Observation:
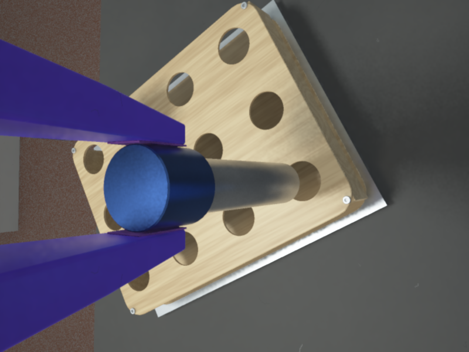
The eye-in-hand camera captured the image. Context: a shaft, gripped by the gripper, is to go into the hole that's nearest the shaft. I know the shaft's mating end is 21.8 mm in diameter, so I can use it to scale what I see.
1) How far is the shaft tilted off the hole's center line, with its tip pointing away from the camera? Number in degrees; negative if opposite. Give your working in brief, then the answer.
If it were straight, the shaft would be seen about 25° from end-on
It's seen about 25° from end-on
Its back end leans 25 - 25 = 0°
So: 0
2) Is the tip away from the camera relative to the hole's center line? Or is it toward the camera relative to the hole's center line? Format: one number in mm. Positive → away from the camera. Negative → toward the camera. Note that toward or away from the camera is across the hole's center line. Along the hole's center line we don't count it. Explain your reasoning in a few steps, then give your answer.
Tip at (280, 183), hole at (301, 181)
Gap along the axis ≈ 23.7 mm
Pushed straight in, it lands at (297, 182)
Its miss has a component of 3.9 px away from the camera
Scale that way ≈ 1.6 px/mm
Offset = 3.9 / 1.6 = 2.4 mm
So: 2.4
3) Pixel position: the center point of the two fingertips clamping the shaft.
(171, 186)
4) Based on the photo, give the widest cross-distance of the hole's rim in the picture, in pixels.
40
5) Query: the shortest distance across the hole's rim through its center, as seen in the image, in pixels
38
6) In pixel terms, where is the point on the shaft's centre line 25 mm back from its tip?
(259, 183)
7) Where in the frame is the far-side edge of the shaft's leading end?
(262, 183)
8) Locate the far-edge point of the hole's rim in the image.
(283, 181)
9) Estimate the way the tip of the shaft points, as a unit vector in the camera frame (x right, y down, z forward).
[0.51, 0.00, 0.86]
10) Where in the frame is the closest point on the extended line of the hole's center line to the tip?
(284, 181)
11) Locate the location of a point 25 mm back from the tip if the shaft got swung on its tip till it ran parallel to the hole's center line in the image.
(259, 183)
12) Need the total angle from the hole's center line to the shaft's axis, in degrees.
0
